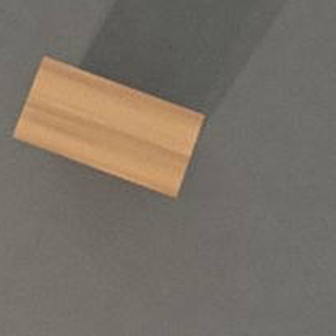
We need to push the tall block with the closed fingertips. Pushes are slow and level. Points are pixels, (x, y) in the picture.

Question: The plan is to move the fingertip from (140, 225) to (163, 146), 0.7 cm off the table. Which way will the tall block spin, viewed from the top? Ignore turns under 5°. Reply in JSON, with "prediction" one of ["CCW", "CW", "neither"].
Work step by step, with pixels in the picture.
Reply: In the picture, it goes mostly up.
The center of mass is at (111, 133). Projected to the push's height, it's at (113, 138).
The push's line passes right of the center of mass.
Pushing up, right of the center of mass, turns it counterclockwise.
Answer: {"prediction": "CCW"}
